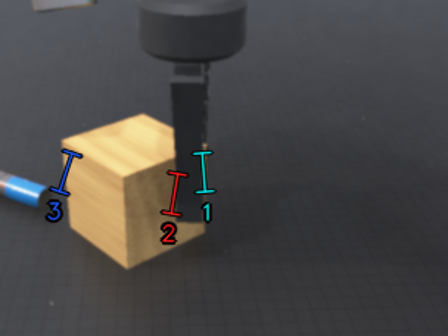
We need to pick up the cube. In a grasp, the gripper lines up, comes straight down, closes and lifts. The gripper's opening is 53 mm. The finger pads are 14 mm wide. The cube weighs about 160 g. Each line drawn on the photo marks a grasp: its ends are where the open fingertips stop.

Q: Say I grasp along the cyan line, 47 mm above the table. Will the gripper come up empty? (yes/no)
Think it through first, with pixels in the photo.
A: Open fingertips: (202, 153) and (205, 191)
Way in: clear.
The fingers overlap it by 18 mm from their tips.
They meet a corner or a slope.
That's too steep for friction to hold.
Answer: yes
